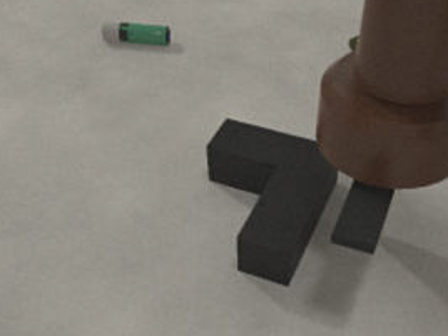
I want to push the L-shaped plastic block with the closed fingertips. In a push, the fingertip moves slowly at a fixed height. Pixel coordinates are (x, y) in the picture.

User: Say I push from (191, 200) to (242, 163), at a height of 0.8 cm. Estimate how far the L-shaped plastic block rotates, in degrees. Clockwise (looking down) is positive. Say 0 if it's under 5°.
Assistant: 24
